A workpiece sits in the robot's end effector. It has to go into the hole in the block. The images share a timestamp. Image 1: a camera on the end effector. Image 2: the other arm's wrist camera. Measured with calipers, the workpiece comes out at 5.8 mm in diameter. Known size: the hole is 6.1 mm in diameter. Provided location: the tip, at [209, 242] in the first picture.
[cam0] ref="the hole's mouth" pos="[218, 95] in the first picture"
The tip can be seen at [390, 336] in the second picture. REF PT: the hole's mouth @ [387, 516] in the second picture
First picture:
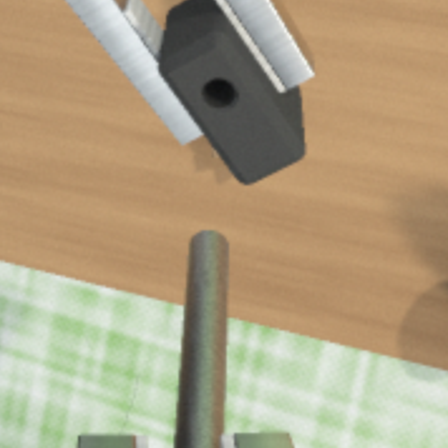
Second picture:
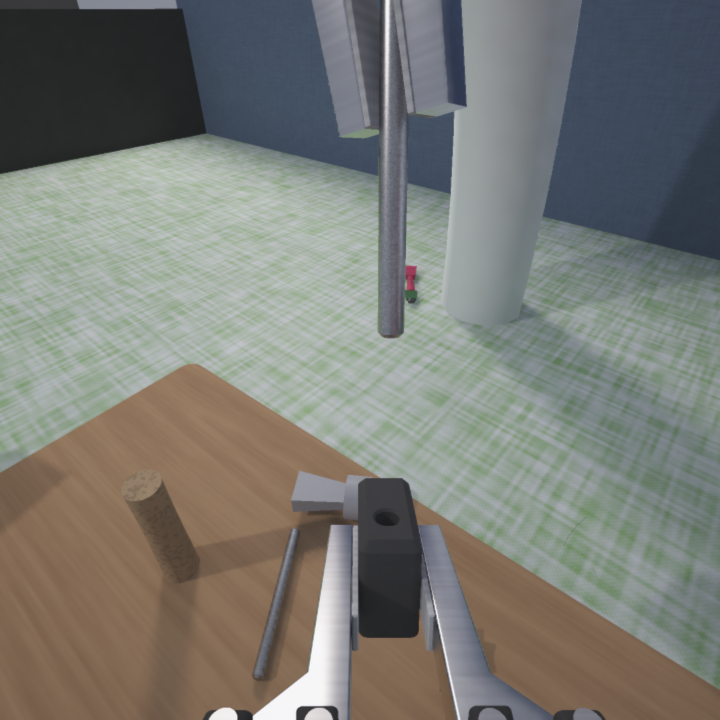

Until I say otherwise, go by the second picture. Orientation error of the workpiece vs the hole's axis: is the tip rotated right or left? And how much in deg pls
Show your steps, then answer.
Tip at [390, 336]
50 mm back along its center line: [394, 80]
If it were straight, that would be at [395, 79]
The difference has a component of 1.5 px left
At about 5.27 px/mm, that's 1.5 / 5.27 = 0.3 mm
Its back end leans asin(0.3 / 50) = 0° that way
Final answer: 0°

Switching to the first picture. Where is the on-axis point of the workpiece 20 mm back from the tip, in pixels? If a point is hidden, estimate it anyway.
[204, 335]

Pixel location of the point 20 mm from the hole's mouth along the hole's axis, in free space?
[214, 152]

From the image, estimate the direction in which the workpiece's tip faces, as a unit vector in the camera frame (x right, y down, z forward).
[0.10, -0.41, 0.90]

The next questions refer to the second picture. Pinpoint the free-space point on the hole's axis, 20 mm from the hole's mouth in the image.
[388, 442]

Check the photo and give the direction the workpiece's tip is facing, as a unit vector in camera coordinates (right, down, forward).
[0.01, 0.97, 0.25]

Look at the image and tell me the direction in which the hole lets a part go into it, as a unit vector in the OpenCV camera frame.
[0.00, 0.97, 0.26]

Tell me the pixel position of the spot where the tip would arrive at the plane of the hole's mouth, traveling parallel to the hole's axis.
[387, 517]

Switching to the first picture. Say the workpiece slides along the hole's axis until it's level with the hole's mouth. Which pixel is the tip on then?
[218, 94]

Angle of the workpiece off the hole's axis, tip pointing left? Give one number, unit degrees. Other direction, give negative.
0
